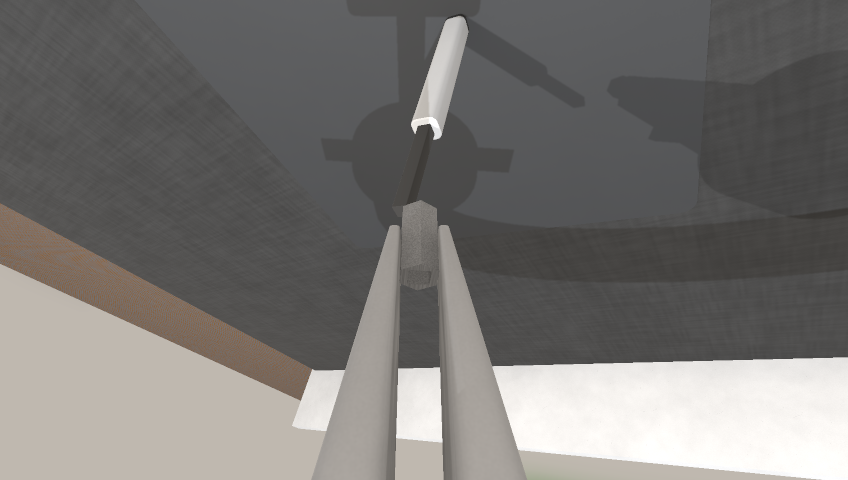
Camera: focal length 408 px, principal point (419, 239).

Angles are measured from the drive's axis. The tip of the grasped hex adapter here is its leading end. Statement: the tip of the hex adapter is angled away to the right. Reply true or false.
false
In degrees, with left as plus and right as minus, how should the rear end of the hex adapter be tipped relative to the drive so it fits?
+10°
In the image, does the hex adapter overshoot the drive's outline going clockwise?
Yes.
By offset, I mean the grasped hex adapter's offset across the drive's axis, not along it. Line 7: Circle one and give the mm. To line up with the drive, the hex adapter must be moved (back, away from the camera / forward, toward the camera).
Back, away from the camera, 17.2 mm
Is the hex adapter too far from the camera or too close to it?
Too close to the camera, by 17.2 mm.
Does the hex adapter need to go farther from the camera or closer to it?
Farther from the camera, by 17.2 mm.
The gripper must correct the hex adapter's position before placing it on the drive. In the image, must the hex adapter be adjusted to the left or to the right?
To the left
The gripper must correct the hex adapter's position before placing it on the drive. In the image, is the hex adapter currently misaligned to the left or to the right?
To the right
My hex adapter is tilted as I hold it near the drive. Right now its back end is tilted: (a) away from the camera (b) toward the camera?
b
